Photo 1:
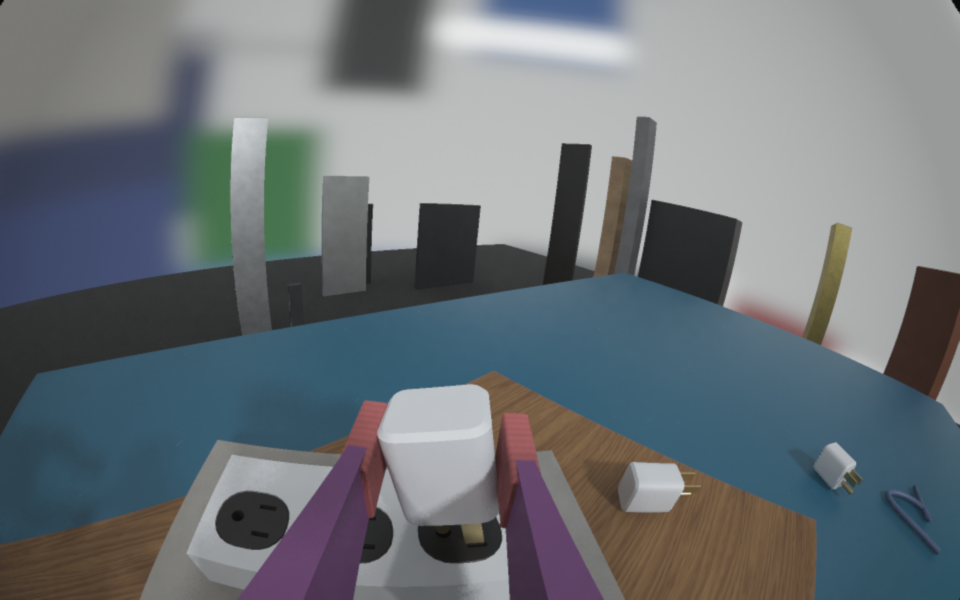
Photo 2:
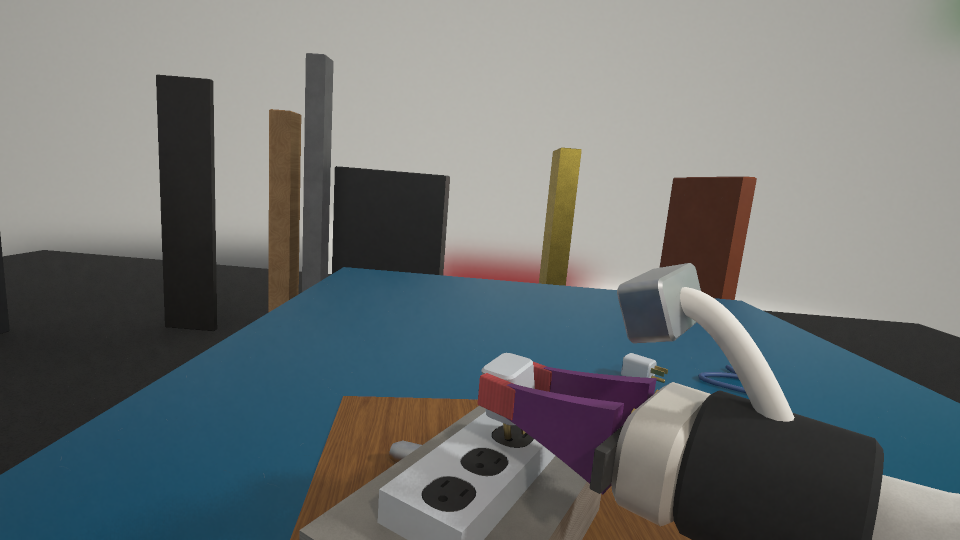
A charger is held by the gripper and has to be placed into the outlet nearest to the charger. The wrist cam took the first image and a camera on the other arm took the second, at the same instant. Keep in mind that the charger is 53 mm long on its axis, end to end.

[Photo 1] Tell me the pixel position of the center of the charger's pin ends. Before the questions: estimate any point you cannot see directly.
(459, 528)
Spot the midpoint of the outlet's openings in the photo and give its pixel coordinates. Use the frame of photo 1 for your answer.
(460, 531)
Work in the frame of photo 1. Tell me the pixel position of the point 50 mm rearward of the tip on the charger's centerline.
(436, 415)
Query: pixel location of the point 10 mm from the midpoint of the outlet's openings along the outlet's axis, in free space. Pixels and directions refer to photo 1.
(462, 515)
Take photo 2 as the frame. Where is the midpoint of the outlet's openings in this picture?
(512, 435)
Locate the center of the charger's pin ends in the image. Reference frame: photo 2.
(513, 433)
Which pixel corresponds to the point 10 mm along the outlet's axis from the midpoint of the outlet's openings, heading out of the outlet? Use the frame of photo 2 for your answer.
(514, 421)
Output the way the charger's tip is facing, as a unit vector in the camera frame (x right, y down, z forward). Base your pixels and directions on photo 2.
[0.09, 0.95, 0.29]
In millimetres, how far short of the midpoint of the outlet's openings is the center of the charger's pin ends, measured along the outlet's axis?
1.7 mm
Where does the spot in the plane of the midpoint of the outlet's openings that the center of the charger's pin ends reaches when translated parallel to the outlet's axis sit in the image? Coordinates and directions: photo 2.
(512, 435)
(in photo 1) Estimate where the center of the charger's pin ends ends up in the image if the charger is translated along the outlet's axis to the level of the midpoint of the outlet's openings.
(459, 531)
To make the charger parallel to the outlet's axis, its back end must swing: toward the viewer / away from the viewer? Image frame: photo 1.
Toward
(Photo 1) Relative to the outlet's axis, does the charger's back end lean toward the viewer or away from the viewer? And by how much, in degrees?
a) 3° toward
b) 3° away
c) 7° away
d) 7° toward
b
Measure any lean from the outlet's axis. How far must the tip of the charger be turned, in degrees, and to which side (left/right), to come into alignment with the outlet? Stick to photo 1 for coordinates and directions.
12 degrees, left
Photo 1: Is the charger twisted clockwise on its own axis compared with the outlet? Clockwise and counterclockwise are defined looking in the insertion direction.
Yes
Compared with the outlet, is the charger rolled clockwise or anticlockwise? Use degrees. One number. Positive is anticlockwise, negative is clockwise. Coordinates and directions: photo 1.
-8
